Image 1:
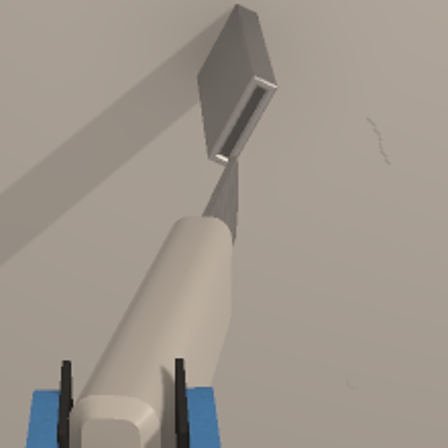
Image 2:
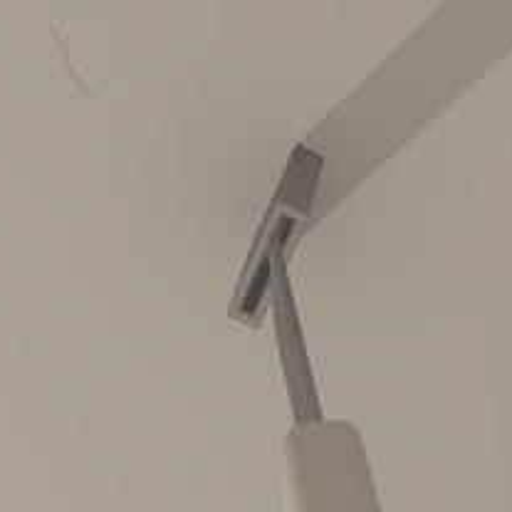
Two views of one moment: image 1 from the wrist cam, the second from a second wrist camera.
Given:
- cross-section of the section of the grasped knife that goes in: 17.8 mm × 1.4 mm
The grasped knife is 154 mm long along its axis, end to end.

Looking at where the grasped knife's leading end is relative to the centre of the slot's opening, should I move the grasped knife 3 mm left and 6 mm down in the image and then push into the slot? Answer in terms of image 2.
No. Tilt the grasped knife's rear end 10° left and 12° up in the image, pivoting on its tip. Roll it 27° clockwise, as seen from its rear end. Then make that move, and guide it straight in.
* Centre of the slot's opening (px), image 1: (242, 123)
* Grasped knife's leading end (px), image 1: (236, 188)
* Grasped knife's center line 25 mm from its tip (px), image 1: (225, 216)
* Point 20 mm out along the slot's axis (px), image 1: (249, 159)
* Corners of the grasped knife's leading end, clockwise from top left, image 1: (235, 169), (238, 169), (238, 207), (234, 207)
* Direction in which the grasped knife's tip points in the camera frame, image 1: [0.19, -0.24, 0.95]
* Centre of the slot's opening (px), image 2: (267, 266)
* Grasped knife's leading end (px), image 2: (271, 261)
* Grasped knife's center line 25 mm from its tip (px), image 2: (288, 335)
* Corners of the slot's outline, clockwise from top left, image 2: (282, 215), (294, 221), (252, 316), (240, 310)
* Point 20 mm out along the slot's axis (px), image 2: (257, 296)
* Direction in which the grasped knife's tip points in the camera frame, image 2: [-0.16, -0.61, 0.77]
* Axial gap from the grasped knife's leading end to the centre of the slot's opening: 22 mm
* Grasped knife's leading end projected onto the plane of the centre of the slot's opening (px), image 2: (280, 230)
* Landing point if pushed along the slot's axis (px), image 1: (229, 148)
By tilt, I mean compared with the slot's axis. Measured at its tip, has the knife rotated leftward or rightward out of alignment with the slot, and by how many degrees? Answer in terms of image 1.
Rightward, 7°
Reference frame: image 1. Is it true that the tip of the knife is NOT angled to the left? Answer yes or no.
yes
